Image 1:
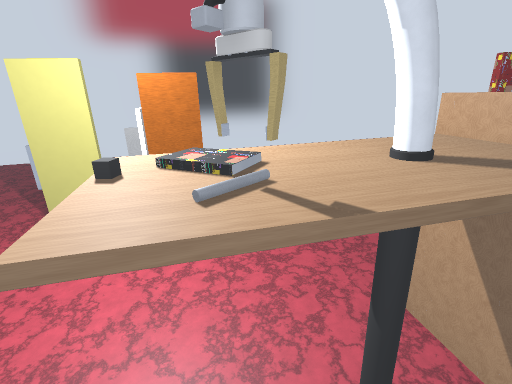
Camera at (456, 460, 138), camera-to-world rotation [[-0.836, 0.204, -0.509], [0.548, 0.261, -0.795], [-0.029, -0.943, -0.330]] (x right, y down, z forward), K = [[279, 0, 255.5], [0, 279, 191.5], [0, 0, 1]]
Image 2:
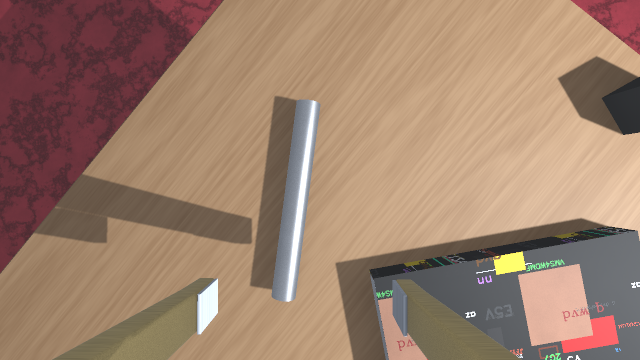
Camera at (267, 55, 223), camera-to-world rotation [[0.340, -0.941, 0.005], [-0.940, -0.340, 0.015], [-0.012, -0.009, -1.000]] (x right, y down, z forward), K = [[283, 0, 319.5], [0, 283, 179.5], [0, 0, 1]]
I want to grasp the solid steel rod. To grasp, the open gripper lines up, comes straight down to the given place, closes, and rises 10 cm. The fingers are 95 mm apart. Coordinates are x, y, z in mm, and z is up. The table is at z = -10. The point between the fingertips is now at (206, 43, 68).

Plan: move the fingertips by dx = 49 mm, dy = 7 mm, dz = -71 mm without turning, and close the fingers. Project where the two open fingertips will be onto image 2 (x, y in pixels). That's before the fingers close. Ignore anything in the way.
(263, 199) and (382, 199)

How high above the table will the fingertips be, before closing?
7 mm

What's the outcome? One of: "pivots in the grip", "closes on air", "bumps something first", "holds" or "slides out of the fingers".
holds
